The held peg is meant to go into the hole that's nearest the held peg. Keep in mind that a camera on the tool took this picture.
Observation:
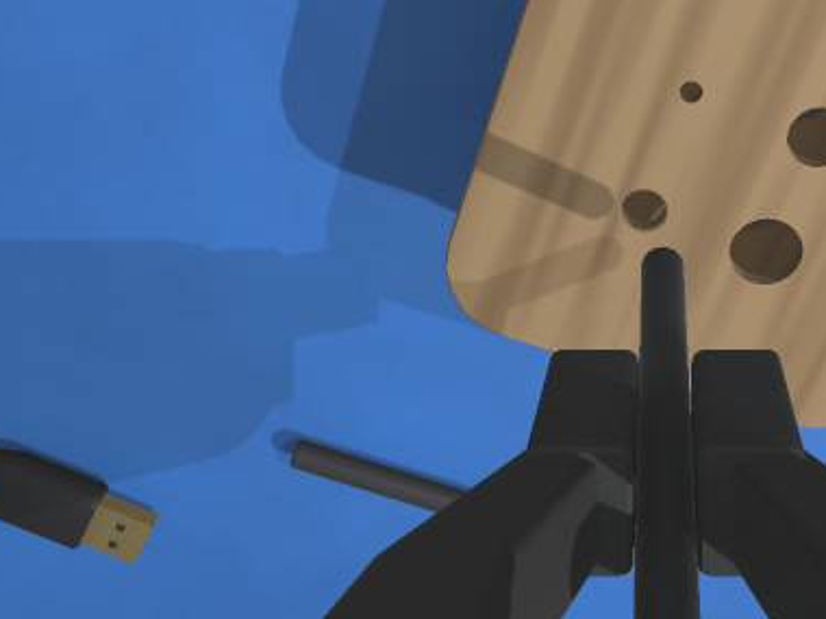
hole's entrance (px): [643, 211]
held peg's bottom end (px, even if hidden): [662, 264]
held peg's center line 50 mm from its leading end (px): [665, 479]
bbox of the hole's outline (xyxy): [621, 190, 665, 230]
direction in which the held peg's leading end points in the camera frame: [-0.01, -0.44, 0.90]
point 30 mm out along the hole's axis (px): [641, 307]
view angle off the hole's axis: 25 degrees
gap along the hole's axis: 11.2 mm
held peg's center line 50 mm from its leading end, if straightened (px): [665, 479]
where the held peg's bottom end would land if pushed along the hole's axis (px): [662, 230]
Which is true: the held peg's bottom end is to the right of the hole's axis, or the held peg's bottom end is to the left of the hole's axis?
right
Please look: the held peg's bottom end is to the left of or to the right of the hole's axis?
right
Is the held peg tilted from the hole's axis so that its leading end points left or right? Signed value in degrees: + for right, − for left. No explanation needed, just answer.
0
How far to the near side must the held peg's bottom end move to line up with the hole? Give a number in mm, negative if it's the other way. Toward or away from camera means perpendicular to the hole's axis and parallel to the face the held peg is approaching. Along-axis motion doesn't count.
3.4
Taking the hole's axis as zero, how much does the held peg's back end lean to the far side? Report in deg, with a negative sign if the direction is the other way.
0
